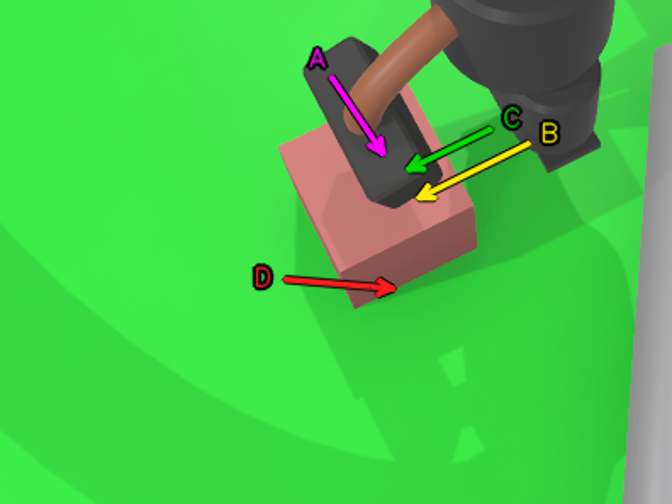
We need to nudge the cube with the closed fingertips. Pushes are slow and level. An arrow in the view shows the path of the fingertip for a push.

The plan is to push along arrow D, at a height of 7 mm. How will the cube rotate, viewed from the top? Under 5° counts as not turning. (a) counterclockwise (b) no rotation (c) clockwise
a
